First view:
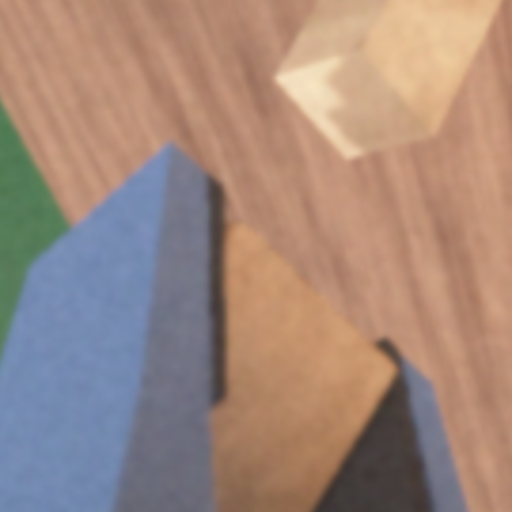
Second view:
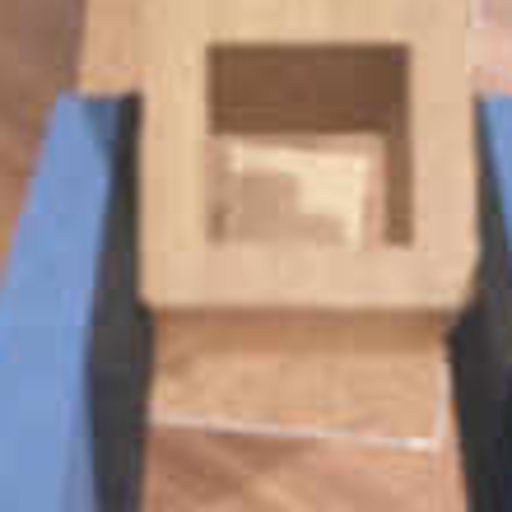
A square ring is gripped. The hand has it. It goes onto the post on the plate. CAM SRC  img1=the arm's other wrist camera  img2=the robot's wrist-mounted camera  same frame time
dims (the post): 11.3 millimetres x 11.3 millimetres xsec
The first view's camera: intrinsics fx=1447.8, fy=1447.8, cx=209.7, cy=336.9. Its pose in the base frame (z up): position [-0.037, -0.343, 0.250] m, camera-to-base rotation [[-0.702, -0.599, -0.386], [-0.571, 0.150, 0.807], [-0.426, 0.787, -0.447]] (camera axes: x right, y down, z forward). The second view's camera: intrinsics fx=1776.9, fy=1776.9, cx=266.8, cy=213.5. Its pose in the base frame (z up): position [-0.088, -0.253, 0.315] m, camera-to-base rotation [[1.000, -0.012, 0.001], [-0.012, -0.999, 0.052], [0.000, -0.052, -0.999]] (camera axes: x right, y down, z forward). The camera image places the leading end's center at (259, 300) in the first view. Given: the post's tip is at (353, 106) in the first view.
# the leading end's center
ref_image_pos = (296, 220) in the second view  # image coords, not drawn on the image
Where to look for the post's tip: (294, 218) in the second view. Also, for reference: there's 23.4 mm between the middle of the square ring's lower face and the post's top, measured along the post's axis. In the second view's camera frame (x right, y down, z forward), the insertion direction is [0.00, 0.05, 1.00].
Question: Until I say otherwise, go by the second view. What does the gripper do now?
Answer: Swing the square ring's back end 9 degrees down in the image, pivoting on its leading end. Twist it 5 degrees clockwise, as seen from its back end. Move the square ring 1.3 mm up in the image. Then slide it straight on.
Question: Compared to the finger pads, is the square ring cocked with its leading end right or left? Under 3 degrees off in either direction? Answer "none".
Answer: none
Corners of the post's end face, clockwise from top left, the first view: (274, 77), (361, 48), (434, 136), (346, 158)
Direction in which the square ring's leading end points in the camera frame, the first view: [0.53, -0.79, 0.32]
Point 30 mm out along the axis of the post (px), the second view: (300, 196)
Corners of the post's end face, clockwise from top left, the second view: (233, 144), (367, 157), (355, 292), (220, 279)
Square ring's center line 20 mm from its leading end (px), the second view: (307, 148)
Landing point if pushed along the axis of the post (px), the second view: (292, 233)
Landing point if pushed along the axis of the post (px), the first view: (363, 103)
